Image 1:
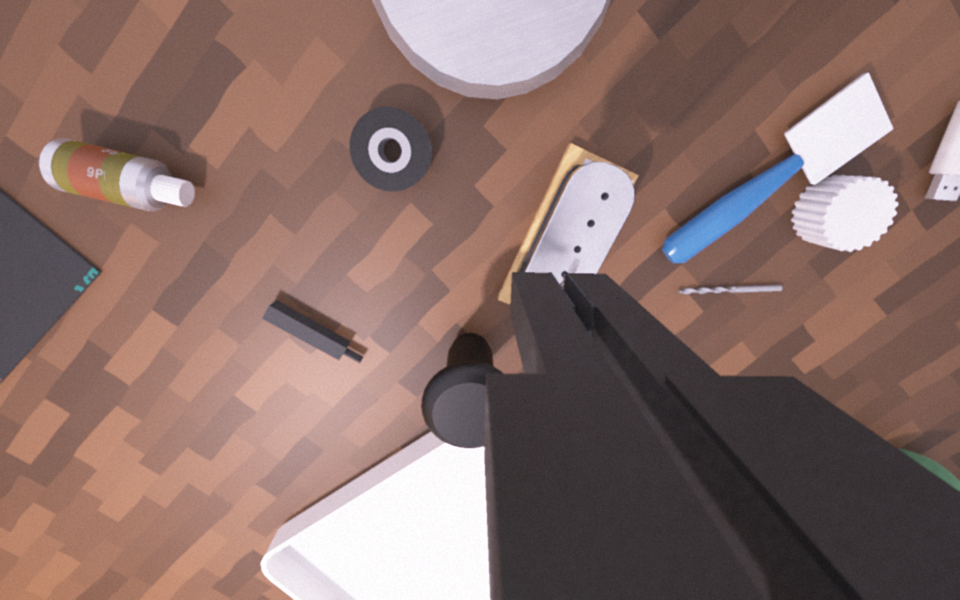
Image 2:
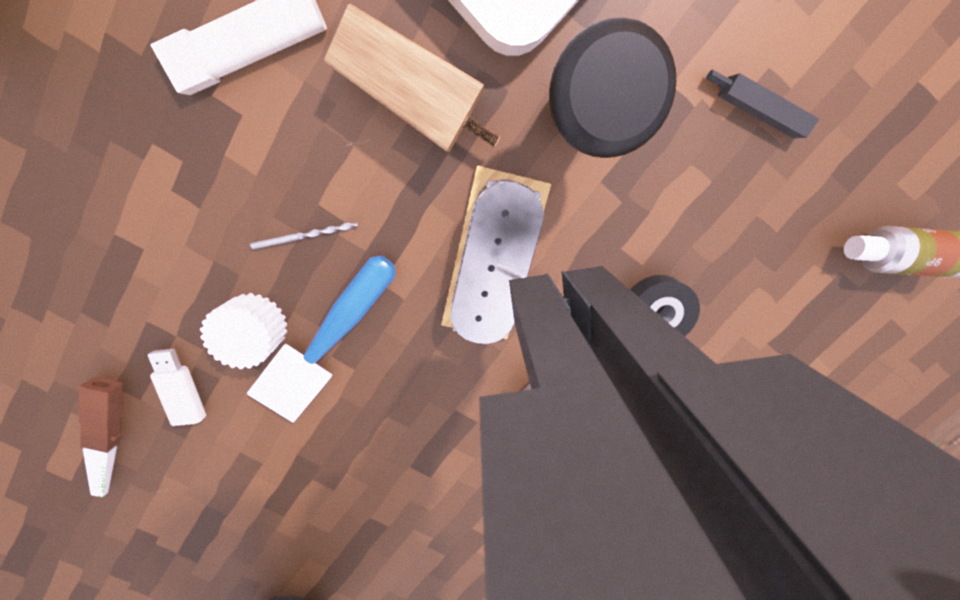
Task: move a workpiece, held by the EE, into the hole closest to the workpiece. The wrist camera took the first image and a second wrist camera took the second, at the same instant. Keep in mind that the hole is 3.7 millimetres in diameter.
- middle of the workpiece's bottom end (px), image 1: (576, 261)
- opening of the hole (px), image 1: (577, 249)
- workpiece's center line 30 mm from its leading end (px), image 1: (567, 279)
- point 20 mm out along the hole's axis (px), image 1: (589, 259)
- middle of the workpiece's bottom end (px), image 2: (498, 267)
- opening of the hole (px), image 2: (491, 268)
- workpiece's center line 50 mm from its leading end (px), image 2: (558, 297)
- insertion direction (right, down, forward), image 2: [-0.02, -0.34, 0.94]
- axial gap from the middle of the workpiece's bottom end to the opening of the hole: 11.4 mm
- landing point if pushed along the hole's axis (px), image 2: (496, 261)
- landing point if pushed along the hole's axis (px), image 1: (570, 255)
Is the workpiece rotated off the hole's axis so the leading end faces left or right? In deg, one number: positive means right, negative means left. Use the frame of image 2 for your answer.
-20.3
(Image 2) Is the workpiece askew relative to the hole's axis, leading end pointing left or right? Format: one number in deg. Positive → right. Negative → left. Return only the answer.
-20.3
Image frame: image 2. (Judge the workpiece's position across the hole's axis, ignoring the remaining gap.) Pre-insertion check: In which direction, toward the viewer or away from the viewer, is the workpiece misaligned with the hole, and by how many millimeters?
Toward the viewer, 2.8 mm
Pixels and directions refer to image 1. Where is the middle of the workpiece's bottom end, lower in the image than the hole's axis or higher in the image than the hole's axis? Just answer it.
lower
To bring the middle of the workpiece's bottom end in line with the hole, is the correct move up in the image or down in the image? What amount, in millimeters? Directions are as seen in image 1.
up, 3.0 mm
